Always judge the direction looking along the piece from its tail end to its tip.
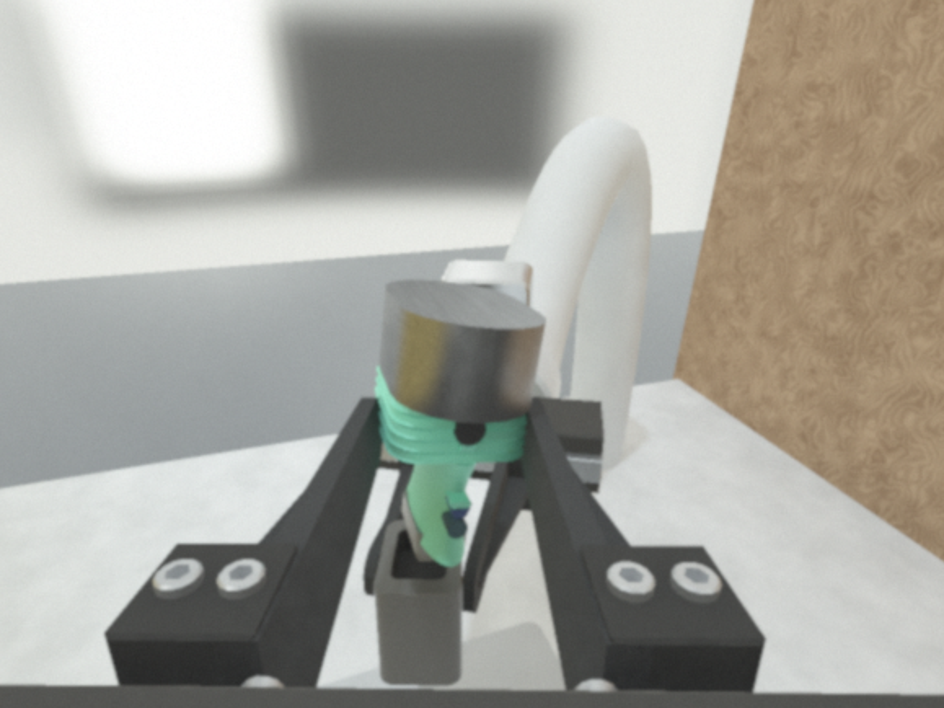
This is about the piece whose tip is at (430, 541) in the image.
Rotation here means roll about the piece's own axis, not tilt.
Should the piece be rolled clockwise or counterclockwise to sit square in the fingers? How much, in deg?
17° clockwise
